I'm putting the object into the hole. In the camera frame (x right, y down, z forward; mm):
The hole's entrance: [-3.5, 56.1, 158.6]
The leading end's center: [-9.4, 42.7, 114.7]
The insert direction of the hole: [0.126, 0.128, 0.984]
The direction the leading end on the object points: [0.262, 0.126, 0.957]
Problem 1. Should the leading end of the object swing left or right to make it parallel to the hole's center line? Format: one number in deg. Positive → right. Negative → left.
-8
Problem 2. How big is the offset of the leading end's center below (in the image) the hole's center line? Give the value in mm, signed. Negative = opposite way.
-7.6
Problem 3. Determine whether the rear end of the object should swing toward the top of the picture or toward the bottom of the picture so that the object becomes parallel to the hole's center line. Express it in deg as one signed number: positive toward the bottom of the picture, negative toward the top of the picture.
0
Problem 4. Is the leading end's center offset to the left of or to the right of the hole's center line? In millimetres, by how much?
0.2 mm left
